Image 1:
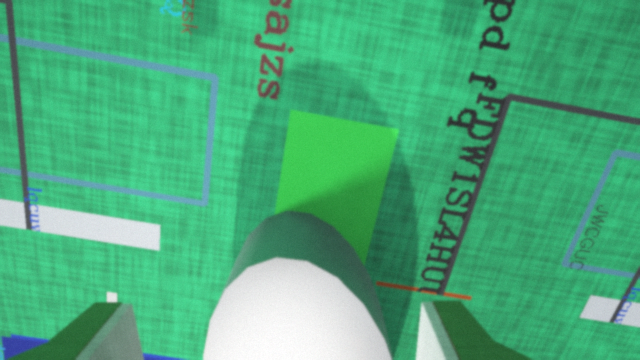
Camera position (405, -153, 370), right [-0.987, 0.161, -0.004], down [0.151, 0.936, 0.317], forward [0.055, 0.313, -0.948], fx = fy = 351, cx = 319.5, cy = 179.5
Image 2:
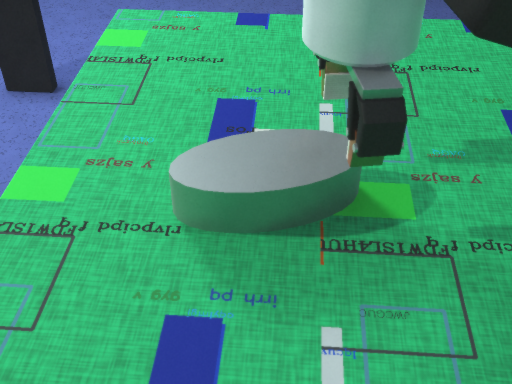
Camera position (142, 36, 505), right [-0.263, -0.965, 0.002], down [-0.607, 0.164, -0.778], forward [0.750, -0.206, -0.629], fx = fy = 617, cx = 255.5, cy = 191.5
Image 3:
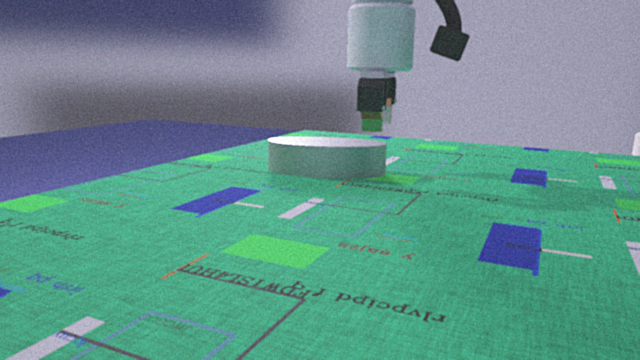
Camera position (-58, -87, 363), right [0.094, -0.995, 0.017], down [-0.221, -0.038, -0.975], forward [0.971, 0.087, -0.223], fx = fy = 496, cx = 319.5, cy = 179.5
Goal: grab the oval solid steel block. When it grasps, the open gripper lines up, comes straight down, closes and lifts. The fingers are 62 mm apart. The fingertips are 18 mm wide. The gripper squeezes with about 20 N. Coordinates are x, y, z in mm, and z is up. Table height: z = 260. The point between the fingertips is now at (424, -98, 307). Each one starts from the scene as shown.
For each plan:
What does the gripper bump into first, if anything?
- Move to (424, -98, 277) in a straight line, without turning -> Nothing
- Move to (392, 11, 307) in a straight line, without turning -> Nothing
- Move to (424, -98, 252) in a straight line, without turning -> The table
